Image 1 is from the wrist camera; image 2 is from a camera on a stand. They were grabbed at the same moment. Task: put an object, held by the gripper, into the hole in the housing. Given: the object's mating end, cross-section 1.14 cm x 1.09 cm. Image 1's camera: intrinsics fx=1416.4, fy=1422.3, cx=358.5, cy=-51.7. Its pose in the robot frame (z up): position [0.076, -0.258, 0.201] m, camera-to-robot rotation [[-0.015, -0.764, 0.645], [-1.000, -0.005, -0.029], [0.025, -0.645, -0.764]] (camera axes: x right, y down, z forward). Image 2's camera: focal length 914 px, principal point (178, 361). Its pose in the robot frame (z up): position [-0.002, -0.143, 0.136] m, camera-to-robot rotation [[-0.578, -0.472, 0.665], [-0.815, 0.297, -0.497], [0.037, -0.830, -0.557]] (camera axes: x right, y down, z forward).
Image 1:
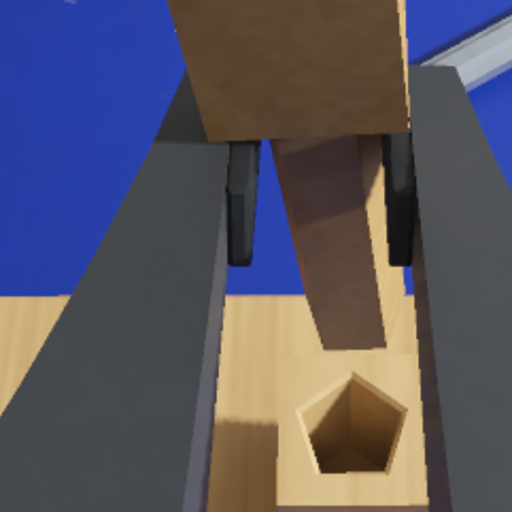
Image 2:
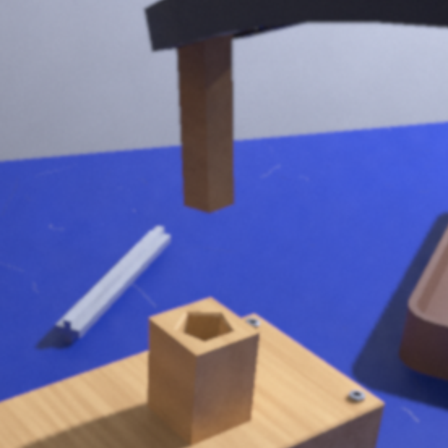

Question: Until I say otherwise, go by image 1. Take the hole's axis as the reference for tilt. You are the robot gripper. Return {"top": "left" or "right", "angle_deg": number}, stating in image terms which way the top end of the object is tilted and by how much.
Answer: {"top": "left", "angle_deg": 6}
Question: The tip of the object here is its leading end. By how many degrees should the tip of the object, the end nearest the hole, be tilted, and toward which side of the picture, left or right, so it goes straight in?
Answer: 6° to the left
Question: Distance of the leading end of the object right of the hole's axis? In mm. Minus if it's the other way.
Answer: -0.4
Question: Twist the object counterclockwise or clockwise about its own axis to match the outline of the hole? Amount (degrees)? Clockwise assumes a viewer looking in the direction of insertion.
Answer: 0°
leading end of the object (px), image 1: (355, 309)
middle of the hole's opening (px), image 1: (352, 427)
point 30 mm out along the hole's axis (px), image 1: (357, 325)
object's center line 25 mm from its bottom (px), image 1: (335, 197)
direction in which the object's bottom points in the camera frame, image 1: [0.08, 0.64, 0.76]
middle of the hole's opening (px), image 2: (204, 324)
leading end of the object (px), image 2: (208, 201)
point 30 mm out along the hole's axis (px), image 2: (211, 213)
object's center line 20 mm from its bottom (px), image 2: (206, 117)
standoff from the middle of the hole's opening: 32.8 mm
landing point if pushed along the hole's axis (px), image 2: (201, 324)
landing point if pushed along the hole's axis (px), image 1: (349, 422)
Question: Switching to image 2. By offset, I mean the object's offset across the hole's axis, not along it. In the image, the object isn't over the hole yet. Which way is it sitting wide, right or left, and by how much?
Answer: Left, 0.7 mm
